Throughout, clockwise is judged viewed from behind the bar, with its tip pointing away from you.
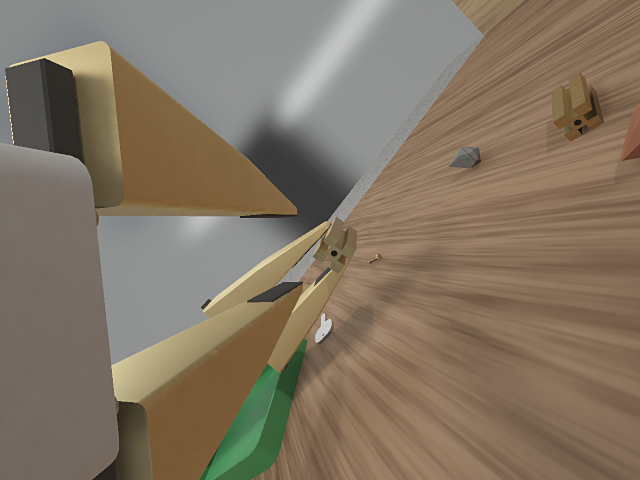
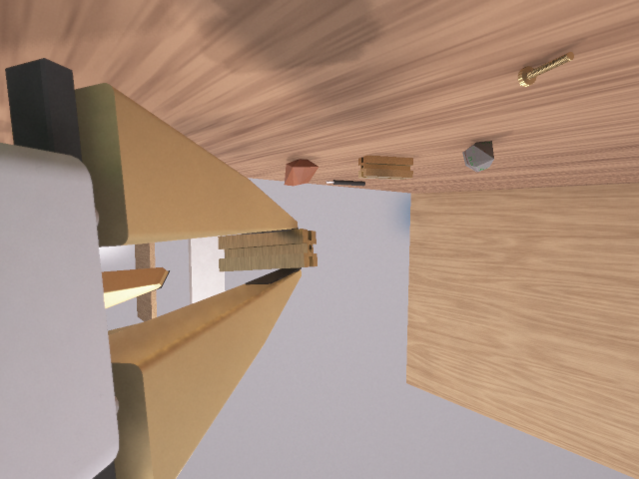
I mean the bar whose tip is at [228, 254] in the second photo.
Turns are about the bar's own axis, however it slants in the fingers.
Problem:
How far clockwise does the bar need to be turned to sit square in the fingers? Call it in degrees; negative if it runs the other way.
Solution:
-7
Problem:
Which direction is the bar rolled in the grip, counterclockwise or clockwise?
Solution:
clockwise
